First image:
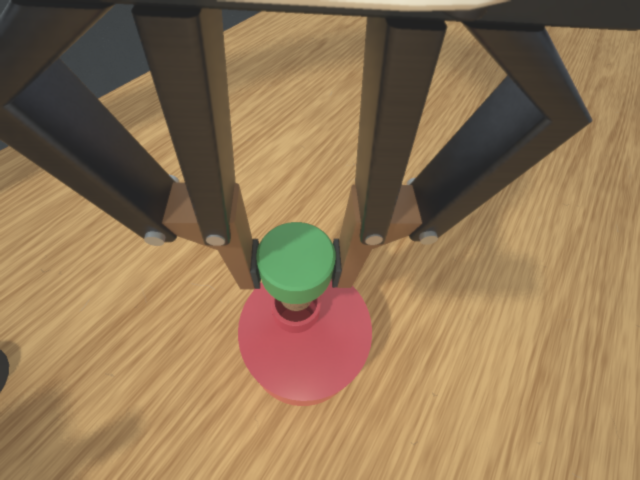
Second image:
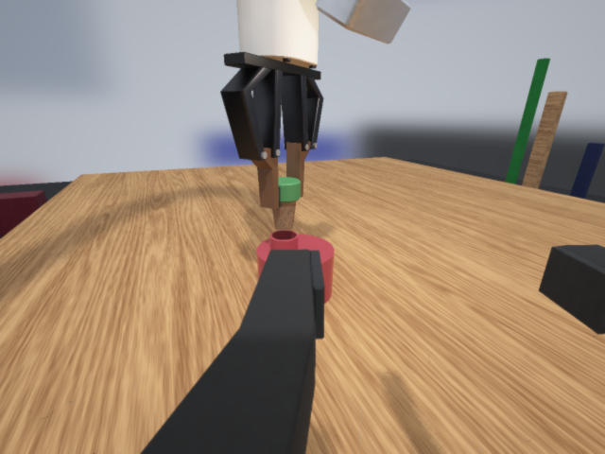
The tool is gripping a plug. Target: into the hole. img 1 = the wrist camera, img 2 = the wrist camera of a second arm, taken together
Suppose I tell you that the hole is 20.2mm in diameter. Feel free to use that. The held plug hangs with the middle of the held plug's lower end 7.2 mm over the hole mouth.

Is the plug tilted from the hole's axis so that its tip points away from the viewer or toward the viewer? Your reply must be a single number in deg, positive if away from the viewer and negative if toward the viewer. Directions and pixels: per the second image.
0.0
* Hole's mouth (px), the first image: (296, 300)
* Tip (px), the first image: (296, 294)
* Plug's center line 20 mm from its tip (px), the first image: (296, 276)
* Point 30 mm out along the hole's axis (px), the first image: (296, 273)
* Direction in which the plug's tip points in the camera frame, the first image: [-0.06, 0.52, 0.85]
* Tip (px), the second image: (284, 226)
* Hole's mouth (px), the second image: (284, 235)
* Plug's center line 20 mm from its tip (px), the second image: (283, 203)
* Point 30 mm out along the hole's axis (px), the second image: (283, 200)
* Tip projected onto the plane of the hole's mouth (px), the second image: (284, 235)
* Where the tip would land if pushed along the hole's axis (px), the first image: (296, 300)
